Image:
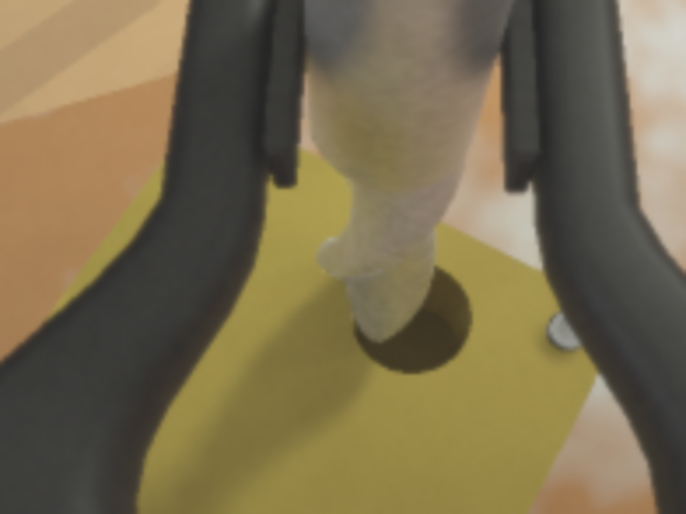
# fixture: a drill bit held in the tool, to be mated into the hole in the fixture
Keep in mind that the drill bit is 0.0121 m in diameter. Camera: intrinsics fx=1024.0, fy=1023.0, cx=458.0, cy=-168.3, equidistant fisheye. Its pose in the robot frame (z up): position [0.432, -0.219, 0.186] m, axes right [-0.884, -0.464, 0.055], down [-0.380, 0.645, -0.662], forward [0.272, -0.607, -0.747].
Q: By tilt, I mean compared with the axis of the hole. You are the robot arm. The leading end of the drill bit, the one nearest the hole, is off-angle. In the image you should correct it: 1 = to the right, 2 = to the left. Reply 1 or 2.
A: 1

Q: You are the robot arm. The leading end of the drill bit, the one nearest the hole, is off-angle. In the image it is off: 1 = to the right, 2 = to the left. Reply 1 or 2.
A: 2

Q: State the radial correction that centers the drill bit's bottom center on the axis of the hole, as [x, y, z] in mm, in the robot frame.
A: [-5.0, -0.2, 0.0]

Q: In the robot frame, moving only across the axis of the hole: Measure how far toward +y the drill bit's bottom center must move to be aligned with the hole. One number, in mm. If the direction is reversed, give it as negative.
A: -0.2

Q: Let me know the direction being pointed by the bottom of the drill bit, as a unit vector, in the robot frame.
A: [0.04, 0.02, -1.00]

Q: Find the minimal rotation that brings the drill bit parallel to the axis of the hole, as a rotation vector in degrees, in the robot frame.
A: [-1, 2, 0]

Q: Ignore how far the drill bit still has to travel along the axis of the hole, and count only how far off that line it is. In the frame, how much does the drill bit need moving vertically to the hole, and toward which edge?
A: 2.2 mm, toward the bottom edge

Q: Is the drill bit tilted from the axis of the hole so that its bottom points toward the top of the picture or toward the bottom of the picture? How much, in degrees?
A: 0 degrees
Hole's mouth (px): (411, 316)
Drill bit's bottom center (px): (371, 292)
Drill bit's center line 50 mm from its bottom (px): (394, 99)
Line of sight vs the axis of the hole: 14 degrees
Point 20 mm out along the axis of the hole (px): (414, 266)

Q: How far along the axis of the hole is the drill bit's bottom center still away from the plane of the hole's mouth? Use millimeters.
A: Unclear when looking along the axis: probably 0 to 13 mm. A side view would help.
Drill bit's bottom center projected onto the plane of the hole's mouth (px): (372, 297)
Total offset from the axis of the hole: 5.0 mm
